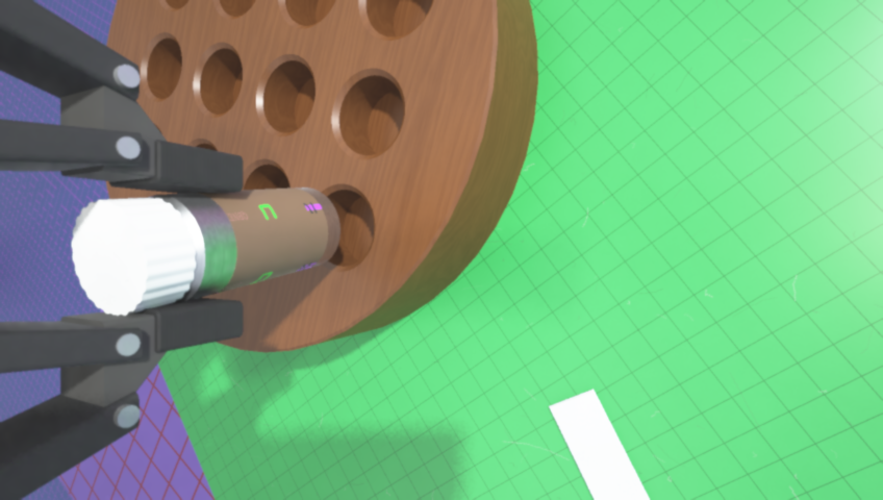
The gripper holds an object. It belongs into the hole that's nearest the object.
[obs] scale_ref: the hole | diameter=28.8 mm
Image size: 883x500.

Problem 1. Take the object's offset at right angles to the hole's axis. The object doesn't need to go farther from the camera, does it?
No, it doesn't.
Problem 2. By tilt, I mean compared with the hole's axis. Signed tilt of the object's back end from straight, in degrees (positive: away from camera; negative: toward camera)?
-4°
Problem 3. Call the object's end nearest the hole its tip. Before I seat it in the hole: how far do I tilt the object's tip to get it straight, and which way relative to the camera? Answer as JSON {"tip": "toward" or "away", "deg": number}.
{"tip": "toward", "deg": 4}
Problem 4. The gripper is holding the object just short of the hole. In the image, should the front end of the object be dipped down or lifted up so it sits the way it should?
down
